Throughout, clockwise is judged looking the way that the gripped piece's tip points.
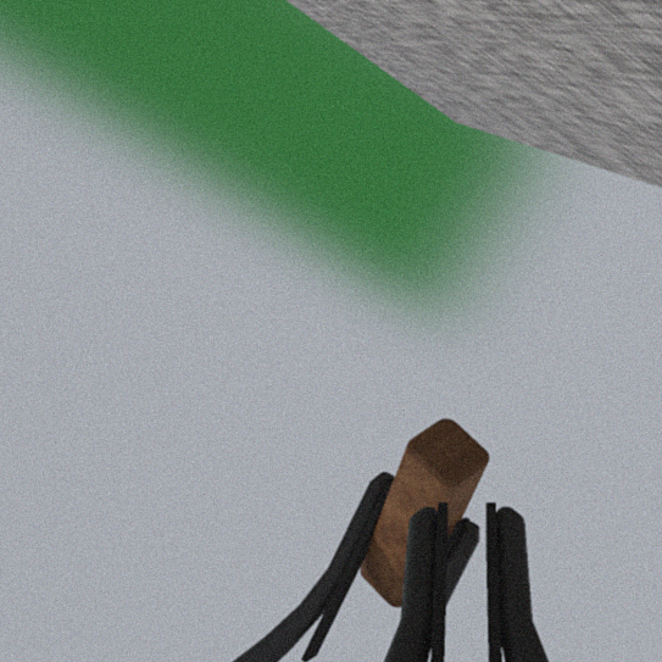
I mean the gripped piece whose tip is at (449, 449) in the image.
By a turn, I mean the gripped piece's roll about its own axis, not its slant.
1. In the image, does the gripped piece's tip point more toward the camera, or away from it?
toward

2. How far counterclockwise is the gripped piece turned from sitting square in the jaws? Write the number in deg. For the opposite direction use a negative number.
12
